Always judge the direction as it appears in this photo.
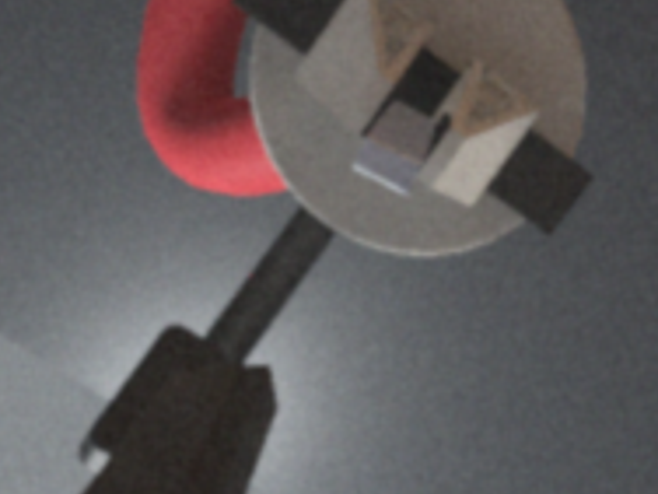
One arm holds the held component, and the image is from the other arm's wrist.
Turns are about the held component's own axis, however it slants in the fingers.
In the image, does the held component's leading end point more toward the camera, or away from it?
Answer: toward
